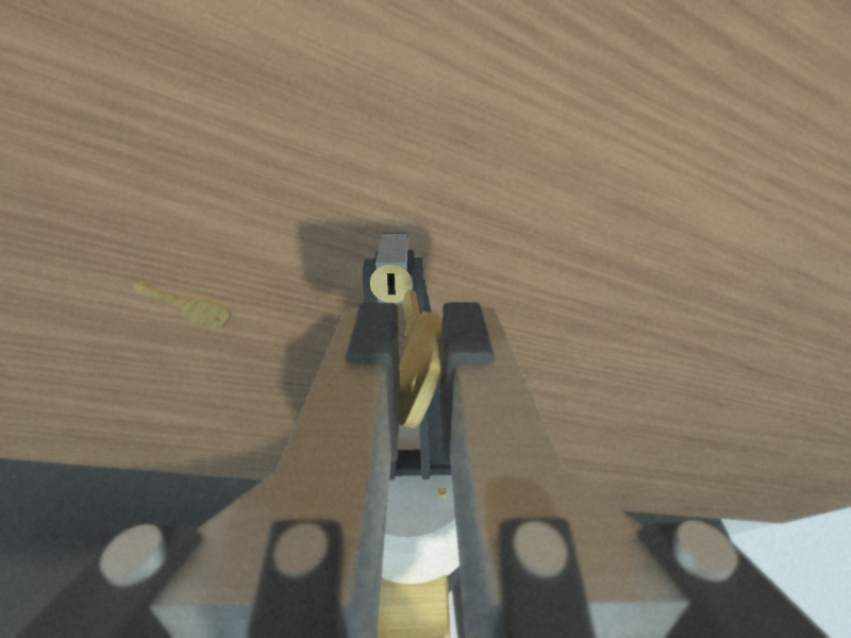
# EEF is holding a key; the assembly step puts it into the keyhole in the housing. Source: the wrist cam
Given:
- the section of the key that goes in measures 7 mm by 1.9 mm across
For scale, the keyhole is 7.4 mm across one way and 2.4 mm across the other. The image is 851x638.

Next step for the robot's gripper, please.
Swing the key's tail end 5.2° left and 2.4° away from the camera, pivoting on its tip. Twist it 20.4° counterclockwise, as seen from its tail end. Move the key 5.2 mm left and 1.4 mm towards the camera. Then slide it straight in.

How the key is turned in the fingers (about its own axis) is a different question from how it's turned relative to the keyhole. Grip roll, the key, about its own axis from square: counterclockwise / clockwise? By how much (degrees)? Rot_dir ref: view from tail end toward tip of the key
Clockwise, 20.3°

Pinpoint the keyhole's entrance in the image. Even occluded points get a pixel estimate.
[391, 284]

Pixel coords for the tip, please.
[407, 296]

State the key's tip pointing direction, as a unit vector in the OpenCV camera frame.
[-0.10, -0.48, 0.87]

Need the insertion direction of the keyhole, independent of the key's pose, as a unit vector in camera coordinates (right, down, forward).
[-0.01, -0.51, 0.86]

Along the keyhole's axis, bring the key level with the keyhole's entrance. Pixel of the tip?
[407, 290]

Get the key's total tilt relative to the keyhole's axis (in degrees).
5.7°
